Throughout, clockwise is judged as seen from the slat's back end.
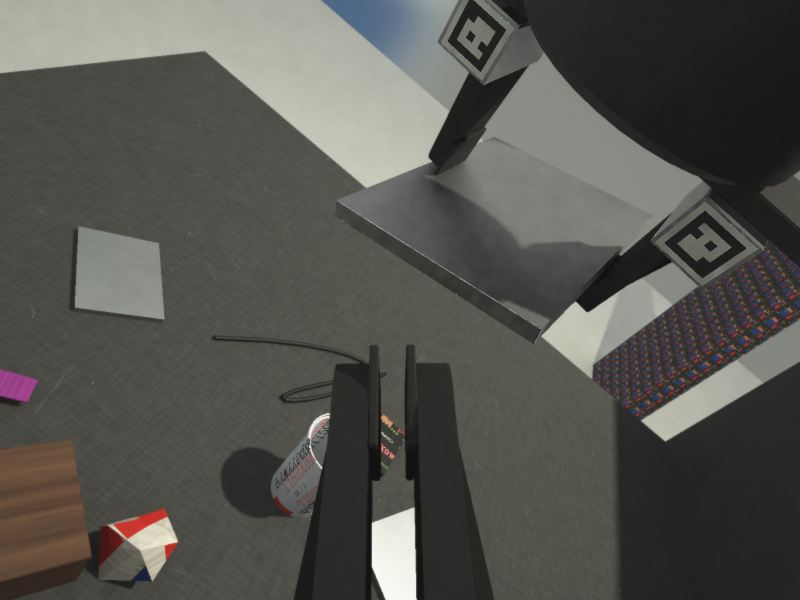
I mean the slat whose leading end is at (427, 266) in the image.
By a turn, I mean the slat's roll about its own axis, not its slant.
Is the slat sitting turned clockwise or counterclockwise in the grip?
clockwise
